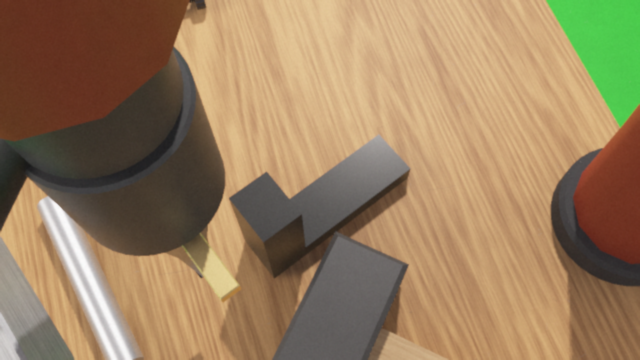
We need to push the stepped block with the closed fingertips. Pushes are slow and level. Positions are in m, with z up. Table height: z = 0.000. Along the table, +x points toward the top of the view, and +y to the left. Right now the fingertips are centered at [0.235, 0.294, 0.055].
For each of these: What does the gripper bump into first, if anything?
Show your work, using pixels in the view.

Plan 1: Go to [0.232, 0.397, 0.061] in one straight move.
Path of the gripper's tip: [203, 265] to [13, 268]
Height above the table: 0.055 m to 0.061 m
Nothing is in the way.
Answer: Nothing
